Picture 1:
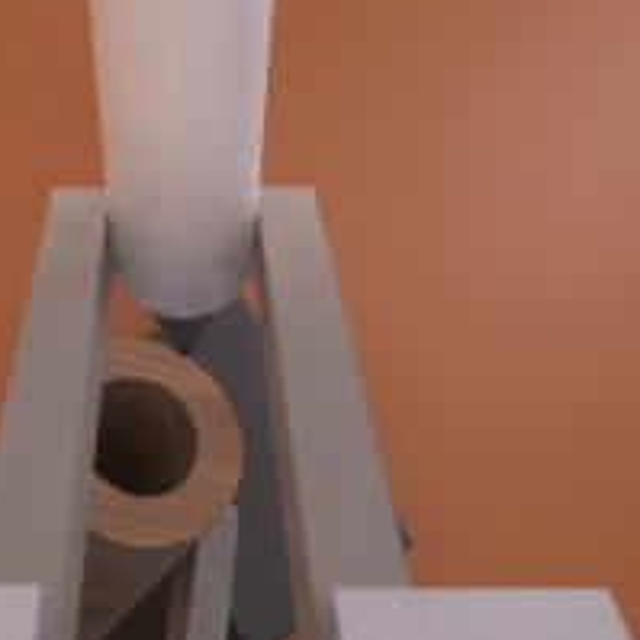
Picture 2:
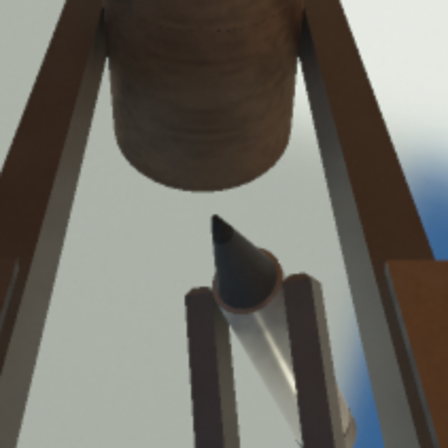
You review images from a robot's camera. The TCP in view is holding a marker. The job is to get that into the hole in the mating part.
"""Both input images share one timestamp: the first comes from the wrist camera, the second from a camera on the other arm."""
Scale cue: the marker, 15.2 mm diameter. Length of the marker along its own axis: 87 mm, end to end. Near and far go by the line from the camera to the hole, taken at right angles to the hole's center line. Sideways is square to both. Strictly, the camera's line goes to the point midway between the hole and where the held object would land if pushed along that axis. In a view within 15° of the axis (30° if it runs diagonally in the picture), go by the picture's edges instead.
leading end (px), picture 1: [183, 351]
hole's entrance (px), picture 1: [139, 435]
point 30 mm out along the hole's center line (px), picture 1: [215, 331]
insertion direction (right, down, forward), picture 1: [-0.30, 0.61, 0.74]
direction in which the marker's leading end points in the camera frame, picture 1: [0.04, 0.64, 0.77]
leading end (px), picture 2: [214, 217]
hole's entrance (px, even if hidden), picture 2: [202, 120]
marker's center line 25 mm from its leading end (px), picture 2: [253, 291]
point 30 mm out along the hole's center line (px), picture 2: [202, 227]
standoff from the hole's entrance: 25.6 mm
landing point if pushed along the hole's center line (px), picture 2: [216, 124]
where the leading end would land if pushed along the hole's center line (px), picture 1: [122, 438]
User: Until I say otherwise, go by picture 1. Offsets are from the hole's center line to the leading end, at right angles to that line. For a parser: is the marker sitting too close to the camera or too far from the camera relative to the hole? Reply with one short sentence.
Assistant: It is too close to the camera.
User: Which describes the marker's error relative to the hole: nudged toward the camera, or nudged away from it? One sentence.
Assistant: It's nudged toward the camera.
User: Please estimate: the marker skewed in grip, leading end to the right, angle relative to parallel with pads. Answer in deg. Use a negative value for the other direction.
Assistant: 0.0
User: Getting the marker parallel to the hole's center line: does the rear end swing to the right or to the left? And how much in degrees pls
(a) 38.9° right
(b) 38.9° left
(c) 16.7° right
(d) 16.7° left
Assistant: c
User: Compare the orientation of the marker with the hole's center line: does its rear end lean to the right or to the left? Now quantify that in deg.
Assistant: left, 16.7°
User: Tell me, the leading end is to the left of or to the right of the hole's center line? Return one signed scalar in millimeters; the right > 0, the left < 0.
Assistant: -1.6
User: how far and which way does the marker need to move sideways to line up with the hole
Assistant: 1.6 mm right
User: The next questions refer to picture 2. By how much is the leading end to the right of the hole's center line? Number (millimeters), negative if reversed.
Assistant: 2.4
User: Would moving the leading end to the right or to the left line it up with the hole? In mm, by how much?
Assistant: left, 2.4 mm
